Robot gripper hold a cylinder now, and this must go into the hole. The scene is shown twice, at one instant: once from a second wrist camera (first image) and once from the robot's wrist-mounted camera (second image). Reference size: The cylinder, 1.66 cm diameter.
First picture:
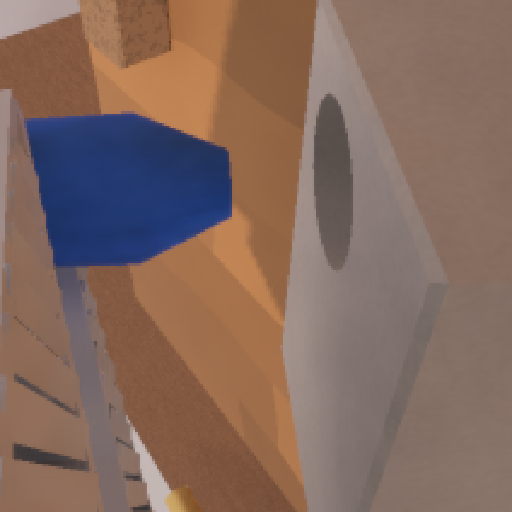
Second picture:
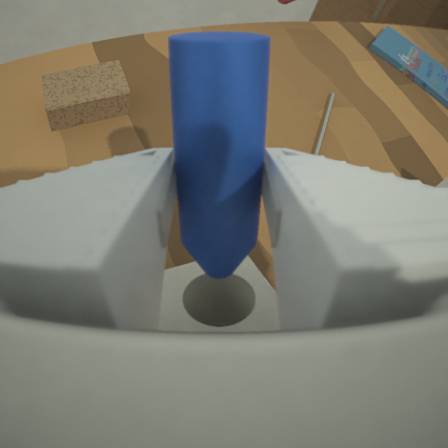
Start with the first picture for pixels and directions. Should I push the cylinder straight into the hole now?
Yes. It's lined up and straight, so slide it straight in.
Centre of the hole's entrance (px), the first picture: (330, 182)
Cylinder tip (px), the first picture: (229, 183)
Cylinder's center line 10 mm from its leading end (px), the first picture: (136, 188)
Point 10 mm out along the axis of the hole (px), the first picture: (232, 186)
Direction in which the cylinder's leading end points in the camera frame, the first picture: [0.99, -0.05, -0.15]
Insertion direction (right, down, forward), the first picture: [0.99, -0.05, -0.14]
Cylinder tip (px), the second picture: (219, 267)
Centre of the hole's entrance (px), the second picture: (219, 297)
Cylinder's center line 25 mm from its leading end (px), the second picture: (219, 172)
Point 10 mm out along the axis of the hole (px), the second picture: (219, 269)
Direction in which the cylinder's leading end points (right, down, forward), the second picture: [0.00, 0.86, 0.50]
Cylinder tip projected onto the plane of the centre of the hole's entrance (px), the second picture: (218, 296)
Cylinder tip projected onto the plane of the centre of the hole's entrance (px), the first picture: (329, 178)
